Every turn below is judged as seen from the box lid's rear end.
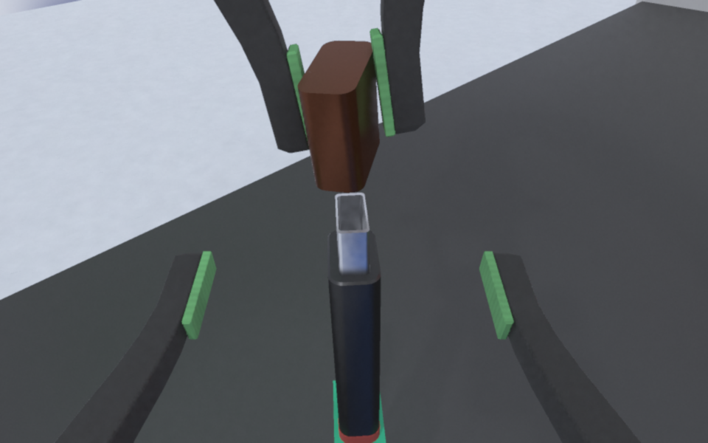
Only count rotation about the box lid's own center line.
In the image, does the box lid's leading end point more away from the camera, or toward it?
away
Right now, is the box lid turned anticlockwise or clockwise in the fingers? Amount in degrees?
19° clockwise
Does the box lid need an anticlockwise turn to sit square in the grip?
yes
